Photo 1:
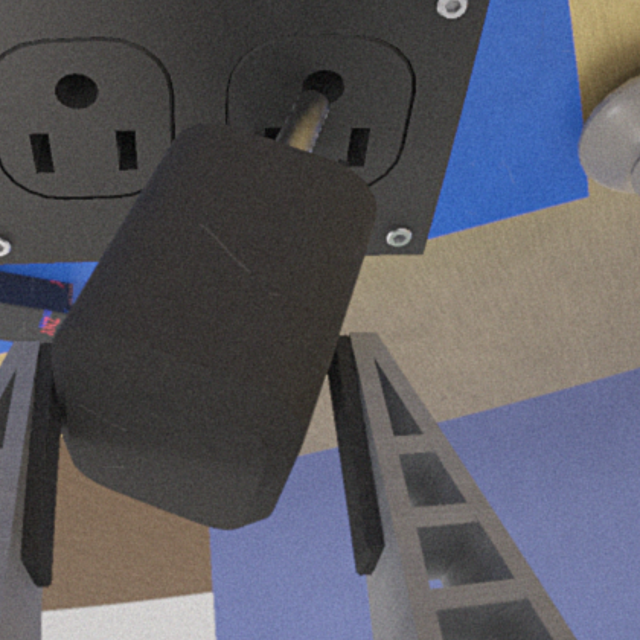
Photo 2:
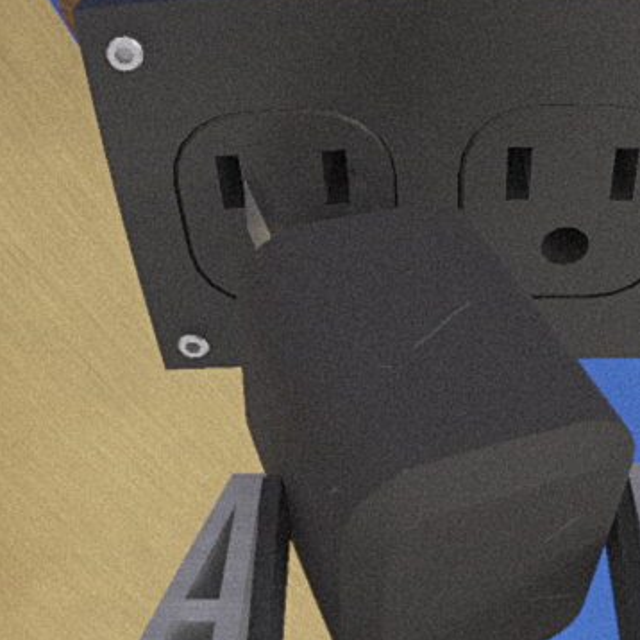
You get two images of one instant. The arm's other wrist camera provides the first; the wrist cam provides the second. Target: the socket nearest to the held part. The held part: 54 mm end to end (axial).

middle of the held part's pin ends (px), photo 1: (305, 134)
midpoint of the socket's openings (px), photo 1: (319, 120)
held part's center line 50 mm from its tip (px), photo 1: (173, 427)
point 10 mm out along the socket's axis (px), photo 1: (328, 165)
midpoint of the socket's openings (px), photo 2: (287, 214)
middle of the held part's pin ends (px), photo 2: (303, 228)
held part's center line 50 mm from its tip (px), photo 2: (476, 553)
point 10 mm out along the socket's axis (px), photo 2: (278, 266)
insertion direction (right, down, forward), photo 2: [-0.08, -0.74, 0.66]
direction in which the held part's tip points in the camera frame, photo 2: [-0.45, -0.67, 0.59]
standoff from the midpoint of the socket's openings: 3 mm
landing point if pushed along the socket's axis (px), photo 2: (306, 212)
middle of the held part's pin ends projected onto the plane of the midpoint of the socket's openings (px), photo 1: (303, 121)
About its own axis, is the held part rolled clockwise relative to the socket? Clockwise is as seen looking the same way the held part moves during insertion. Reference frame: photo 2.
yes
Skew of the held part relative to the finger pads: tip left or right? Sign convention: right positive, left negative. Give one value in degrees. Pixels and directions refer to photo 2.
-22
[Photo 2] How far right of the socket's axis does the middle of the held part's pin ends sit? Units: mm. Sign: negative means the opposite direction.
2
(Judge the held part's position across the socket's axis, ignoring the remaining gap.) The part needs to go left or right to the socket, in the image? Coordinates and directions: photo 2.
Left
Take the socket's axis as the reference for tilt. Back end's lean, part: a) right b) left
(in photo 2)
a
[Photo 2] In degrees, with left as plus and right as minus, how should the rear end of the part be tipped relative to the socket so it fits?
+21°
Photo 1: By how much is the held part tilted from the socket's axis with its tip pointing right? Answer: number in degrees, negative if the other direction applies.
21
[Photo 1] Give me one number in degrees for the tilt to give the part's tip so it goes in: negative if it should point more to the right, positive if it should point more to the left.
+21°
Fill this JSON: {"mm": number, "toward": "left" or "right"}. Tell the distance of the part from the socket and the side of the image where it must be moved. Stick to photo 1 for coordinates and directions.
{"mm": 2, "toward": "right"}
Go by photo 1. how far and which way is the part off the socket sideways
2 mm left
